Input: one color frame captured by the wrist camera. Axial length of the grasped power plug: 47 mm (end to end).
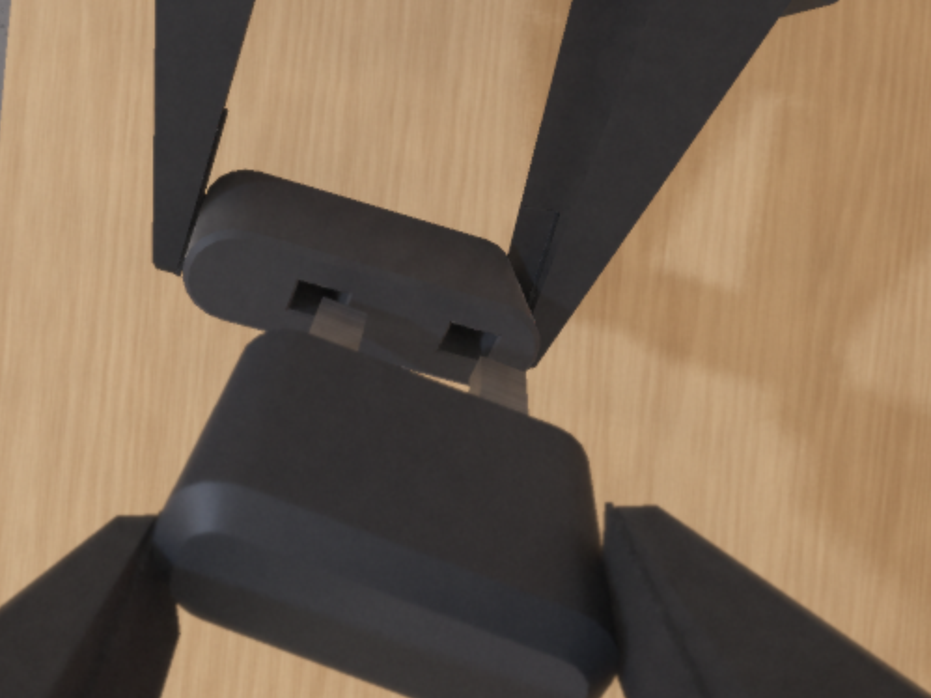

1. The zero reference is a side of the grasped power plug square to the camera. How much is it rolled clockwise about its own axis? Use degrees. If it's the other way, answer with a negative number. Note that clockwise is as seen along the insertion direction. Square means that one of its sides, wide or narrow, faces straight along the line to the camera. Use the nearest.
13

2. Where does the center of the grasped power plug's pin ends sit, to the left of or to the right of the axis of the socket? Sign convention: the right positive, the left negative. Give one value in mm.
2.8

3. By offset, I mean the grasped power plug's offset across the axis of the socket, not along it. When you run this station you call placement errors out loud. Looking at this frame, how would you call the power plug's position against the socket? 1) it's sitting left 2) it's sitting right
2

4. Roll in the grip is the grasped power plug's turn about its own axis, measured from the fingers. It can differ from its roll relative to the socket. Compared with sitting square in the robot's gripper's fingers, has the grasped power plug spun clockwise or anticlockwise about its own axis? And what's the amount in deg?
21 deg clockwise

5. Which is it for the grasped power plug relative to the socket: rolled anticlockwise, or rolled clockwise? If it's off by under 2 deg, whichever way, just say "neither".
neither

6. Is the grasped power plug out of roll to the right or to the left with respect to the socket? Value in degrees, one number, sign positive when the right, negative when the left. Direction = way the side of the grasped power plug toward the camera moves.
0

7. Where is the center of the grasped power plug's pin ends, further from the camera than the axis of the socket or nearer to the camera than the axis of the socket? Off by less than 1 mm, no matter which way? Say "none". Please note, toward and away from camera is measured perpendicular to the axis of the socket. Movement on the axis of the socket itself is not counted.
none

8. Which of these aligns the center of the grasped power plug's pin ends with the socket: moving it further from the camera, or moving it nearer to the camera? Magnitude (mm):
0.5 mm nearer

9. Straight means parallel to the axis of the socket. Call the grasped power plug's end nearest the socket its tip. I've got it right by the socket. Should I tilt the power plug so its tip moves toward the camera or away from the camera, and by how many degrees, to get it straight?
Tip toward the camera, 4°

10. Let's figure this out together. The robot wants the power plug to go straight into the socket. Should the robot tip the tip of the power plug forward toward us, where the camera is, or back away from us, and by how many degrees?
Forward toward us, 4 degrees.
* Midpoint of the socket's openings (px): [394, 323]
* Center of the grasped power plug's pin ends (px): [419, 344]
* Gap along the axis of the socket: 5.0 mm
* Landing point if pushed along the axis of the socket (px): [415, 323]
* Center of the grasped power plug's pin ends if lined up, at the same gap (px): [397, 344]
